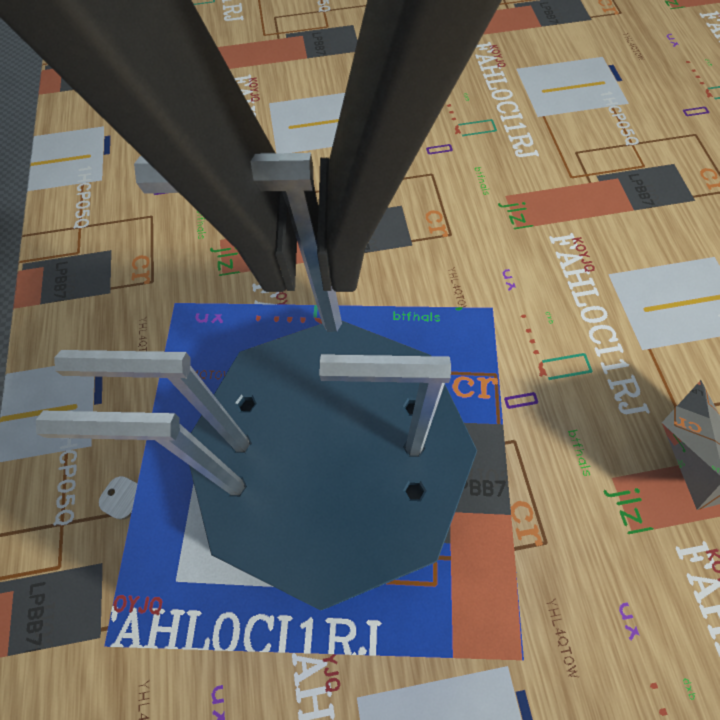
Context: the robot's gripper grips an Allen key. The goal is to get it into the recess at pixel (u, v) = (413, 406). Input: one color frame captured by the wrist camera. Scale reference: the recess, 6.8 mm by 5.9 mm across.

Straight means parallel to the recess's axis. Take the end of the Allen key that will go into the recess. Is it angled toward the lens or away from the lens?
Away from the lens
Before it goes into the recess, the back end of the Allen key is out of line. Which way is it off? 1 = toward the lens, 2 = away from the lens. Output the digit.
1
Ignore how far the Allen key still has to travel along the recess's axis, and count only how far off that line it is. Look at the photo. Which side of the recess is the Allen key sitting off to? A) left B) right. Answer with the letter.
A
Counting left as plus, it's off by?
29.2 mm
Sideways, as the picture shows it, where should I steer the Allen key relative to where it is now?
Further right
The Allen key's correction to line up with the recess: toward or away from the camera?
Toward
